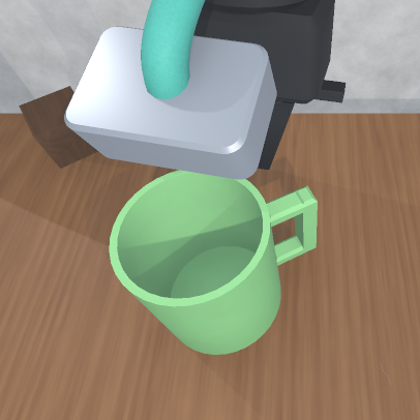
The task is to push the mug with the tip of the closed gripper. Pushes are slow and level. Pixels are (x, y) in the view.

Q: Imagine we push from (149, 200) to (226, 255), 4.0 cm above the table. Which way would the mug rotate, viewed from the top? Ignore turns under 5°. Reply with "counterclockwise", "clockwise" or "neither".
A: clockwise
